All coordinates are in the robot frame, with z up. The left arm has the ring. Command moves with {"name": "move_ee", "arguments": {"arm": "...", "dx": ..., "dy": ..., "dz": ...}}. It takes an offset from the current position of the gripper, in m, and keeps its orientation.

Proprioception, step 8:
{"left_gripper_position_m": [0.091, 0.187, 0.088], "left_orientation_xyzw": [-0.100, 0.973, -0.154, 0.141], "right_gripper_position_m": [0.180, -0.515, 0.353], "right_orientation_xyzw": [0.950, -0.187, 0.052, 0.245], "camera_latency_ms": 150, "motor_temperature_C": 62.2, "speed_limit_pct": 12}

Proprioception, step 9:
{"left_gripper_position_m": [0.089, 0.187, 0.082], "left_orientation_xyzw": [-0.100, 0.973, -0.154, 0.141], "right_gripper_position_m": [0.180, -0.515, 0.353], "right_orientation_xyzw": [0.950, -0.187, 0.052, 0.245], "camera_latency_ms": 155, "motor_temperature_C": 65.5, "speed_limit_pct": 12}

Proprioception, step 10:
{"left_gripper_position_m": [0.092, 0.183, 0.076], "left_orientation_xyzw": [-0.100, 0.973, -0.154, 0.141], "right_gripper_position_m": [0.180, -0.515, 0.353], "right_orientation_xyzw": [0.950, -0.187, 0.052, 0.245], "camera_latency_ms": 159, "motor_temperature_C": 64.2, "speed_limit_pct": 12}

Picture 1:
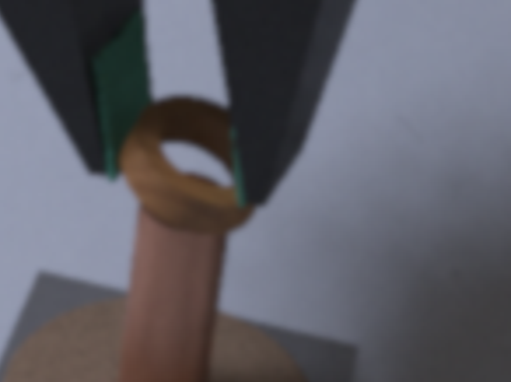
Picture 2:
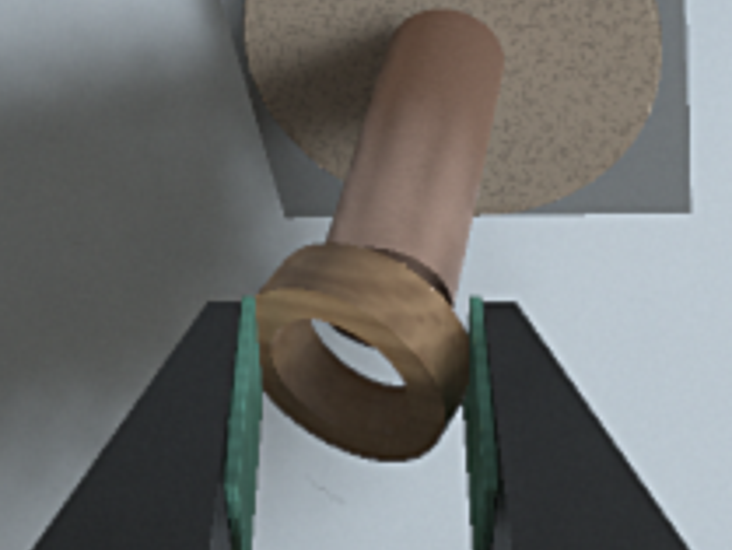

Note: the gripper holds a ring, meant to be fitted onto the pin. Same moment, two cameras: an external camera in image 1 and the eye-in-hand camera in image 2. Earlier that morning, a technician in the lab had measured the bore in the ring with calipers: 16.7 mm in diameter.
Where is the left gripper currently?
[0.092, 0.183, 0.076]
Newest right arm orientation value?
[0.950, -0.187, 0.052, 0.245]
